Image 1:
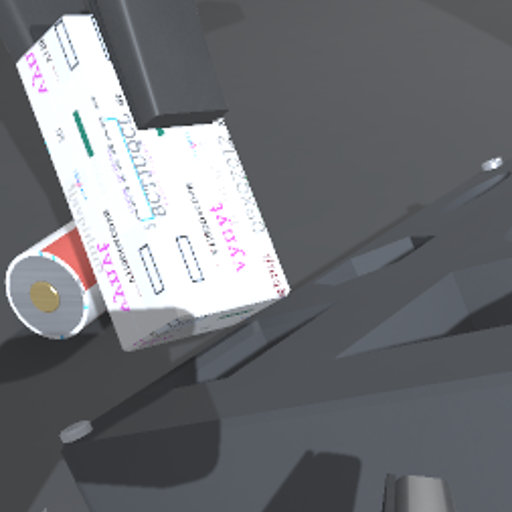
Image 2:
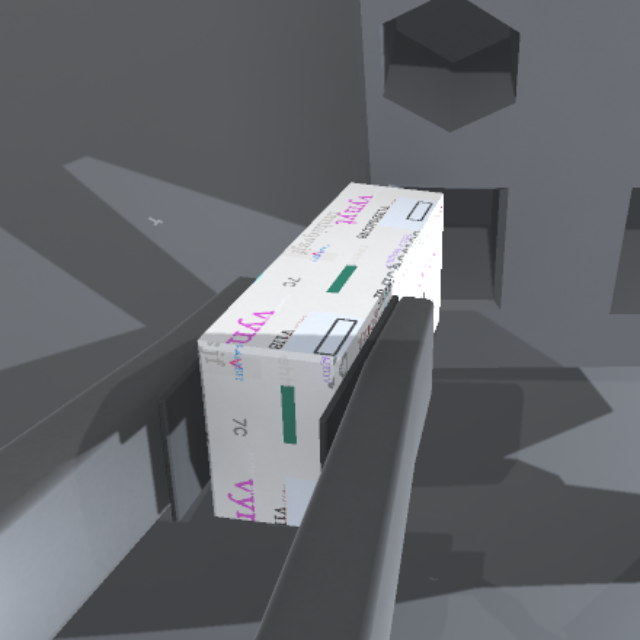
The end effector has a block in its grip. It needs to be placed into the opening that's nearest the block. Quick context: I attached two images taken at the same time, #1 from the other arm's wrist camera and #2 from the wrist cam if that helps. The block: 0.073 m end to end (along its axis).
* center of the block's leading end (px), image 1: (209, 323)
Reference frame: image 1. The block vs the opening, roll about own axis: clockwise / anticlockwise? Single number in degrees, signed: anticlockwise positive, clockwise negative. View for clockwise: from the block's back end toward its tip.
0
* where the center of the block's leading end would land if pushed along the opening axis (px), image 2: (399, 237)
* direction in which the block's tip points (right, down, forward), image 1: [0.37, 0.92, -0.11]
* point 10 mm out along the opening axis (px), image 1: (225, 305)
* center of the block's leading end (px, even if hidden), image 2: (397, 252)
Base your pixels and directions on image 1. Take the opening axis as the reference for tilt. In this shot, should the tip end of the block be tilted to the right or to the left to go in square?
It should be tilted to the right.
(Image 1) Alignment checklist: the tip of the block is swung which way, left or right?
left
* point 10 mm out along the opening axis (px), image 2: (447, 277)
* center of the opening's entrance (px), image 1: (243, 346)
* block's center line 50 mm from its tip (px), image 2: (323, 365)
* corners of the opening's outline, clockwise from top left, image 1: (152, 390), (257, 321), (331, 304), (226, 375)
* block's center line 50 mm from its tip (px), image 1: (133, 124)
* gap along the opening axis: 5.9 mm
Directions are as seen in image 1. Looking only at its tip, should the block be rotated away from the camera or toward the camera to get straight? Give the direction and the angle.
Away from the camera, 17°
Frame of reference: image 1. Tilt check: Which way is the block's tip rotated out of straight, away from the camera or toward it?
The tip is rotated 17° toward the camera.
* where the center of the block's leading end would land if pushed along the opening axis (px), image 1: (219, 346)
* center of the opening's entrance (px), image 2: (448, 251)
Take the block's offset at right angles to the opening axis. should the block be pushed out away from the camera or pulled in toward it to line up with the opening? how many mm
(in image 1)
pulled in toward the camera, 12.0 mm
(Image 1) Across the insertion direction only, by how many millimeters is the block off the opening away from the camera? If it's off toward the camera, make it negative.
+12.0 mm
